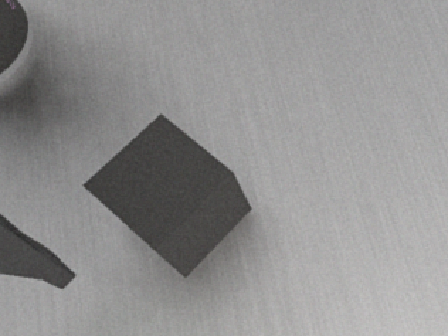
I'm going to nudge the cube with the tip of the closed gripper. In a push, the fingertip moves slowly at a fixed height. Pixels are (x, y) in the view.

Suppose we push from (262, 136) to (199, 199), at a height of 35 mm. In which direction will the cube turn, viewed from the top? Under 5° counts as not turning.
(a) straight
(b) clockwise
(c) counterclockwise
b
